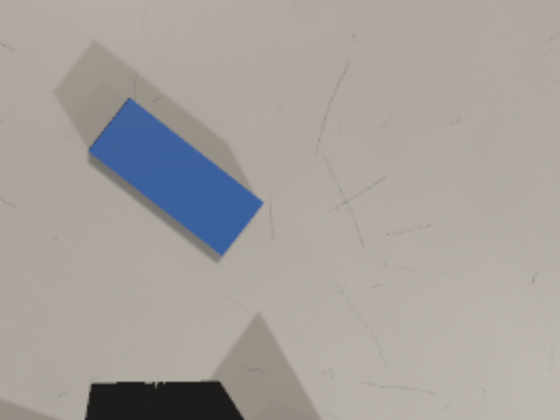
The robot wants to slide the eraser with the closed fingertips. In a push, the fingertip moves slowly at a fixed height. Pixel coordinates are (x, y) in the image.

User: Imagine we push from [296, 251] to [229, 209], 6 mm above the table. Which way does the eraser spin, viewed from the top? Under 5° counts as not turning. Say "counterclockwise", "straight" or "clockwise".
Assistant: straight
